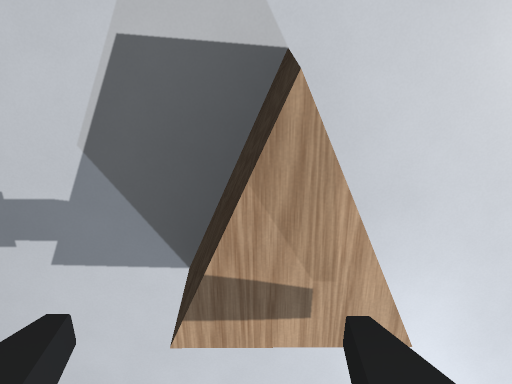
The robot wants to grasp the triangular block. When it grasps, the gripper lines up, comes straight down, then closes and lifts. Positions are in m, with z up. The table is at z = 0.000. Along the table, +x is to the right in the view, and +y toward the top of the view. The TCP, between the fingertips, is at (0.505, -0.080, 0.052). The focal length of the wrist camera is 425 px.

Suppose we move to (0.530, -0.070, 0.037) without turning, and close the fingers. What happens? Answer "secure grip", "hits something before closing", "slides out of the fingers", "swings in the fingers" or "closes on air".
secure grip

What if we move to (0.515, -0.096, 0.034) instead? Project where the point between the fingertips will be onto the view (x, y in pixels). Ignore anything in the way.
(247, 325)

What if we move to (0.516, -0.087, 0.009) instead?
(251, 258)
